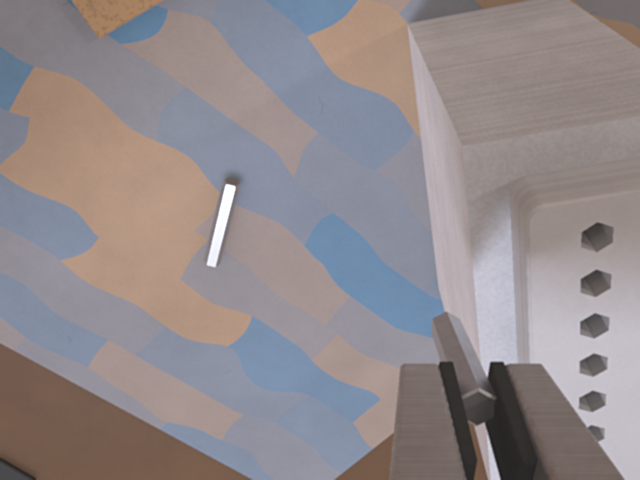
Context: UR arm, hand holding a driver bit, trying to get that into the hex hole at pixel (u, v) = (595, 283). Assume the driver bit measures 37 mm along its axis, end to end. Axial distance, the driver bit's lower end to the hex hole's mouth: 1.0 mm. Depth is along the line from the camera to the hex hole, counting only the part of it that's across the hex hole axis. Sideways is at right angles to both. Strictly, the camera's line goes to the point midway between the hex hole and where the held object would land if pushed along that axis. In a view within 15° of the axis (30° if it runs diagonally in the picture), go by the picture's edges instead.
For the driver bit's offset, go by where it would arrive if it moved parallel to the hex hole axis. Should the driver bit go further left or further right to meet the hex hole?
right
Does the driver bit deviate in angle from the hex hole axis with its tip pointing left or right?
Left
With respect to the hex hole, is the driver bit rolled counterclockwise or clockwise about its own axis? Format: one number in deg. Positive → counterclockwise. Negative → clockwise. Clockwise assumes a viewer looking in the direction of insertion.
-11
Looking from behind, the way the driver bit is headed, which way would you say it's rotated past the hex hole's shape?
Clockwise.
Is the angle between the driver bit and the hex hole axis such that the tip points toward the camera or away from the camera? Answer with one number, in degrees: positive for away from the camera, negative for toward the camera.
+17
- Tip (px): x=445, y=325
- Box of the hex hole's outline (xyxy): [580, 270, 611, 296]
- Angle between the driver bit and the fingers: 18 deg
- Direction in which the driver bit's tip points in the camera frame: [0.04, -0.23, 0.97]
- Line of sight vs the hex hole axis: 40 deg
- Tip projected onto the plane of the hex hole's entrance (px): x=444, y=322
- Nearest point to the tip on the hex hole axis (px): x=597, y=286
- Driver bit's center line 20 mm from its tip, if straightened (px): x=462, y=394
